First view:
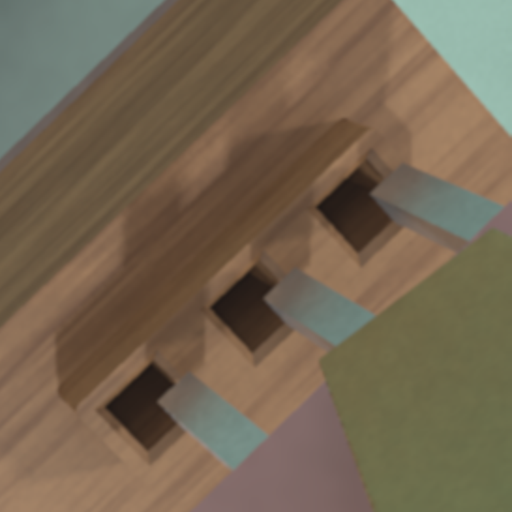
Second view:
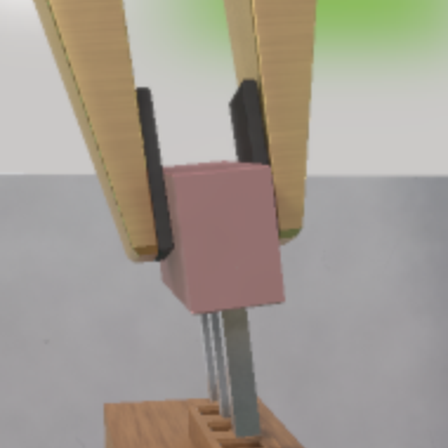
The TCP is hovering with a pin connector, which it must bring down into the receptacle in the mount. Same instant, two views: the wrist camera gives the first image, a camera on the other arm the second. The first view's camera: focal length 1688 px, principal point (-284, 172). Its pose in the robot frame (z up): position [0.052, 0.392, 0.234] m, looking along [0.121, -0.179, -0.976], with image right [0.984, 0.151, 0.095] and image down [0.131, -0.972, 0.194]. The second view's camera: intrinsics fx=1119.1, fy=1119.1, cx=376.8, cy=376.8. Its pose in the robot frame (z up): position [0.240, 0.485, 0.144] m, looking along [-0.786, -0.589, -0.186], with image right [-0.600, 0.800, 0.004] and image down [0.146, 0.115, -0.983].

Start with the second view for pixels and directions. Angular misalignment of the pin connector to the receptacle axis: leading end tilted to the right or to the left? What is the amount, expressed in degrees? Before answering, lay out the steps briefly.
Leading end at (233, 414)
30 mm back along its center line: (209, 222)
If it were straight, that would be at (229, 221)
The difference has a component of 19.3 px to the left
At about 6.69 px/mm, that's 19.3 / 6.69 = 2.9 mm
Its back end leans asin(2.9 / 30) = 6° that way, so its leading end points to the right
Answer: 6° right

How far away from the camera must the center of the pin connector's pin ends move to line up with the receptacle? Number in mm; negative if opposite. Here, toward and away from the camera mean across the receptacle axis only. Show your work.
The second view: leading end at (233, 414), receptacle at (231, 425)
The first view: leading end at (292, 296), receptacle at (259, 309)
Let g be the gap along the axis, d the offset away from the second view's camera, and s the offset to the right in the second view
s ≈ 0.3 mm
In the second view it looks 1.7 mm out along the axis: 0.97 g + 0.23 d = 1.7
In the first view it looks -2.3 mm across the axis (down is positive): 0.94 d - 0.35 s = -2.3
Solving: g = 2.3 mm, d = -2.3 mm
Answer: +2.3

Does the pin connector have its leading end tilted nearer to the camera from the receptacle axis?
no

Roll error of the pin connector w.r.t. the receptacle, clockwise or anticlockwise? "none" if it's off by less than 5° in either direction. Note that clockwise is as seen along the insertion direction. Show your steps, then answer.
Across its leading end, its midline runs from (221, 416) to (244, 412)
Matched to the receptacle, that would run from (221, 416) to (244, 412)
So it's rolled about 0°
Answer: none
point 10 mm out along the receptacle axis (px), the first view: (312, 344)
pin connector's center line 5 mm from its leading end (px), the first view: (324, 317)
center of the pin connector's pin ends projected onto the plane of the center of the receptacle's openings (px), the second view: (233, 428)
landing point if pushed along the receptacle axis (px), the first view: (280, 289)

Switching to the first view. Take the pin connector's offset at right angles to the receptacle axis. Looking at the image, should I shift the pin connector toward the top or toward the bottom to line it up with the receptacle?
Shift it toward the bottom of the image.

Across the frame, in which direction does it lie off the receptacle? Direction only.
right

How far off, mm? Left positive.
-1.7 mm
